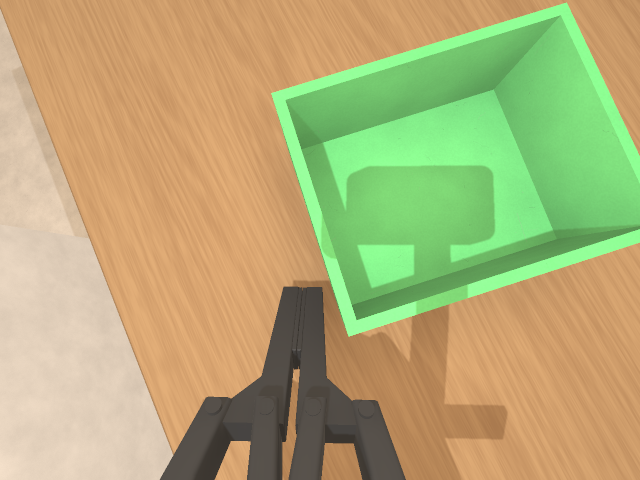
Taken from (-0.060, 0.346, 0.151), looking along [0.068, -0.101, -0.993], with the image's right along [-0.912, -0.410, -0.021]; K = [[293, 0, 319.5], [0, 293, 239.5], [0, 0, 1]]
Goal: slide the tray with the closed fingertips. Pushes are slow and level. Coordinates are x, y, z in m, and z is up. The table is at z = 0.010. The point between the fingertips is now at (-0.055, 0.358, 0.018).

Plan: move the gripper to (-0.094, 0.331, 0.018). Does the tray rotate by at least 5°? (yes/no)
yes
